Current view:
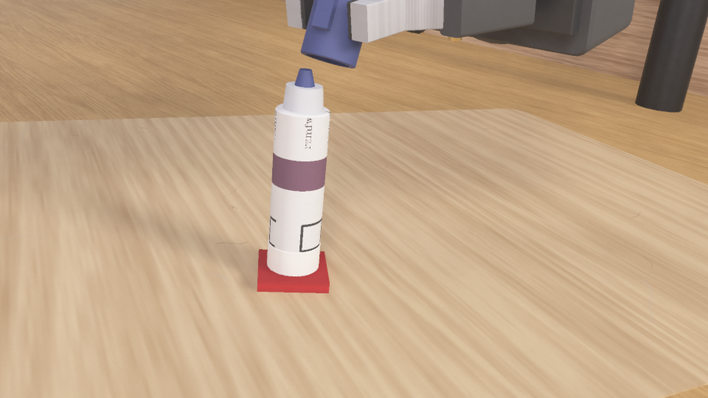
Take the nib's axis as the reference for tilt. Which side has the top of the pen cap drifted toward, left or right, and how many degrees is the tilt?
Right, 11°
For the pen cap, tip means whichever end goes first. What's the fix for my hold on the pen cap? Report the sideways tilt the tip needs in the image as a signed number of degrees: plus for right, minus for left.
11°
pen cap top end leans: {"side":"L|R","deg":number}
{"side":"R","deg":11}
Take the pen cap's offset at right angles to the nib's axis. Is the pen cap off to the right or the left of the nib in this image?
The right
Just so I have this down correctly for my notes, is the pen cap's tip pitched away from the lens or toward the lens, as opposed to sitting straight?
Toward
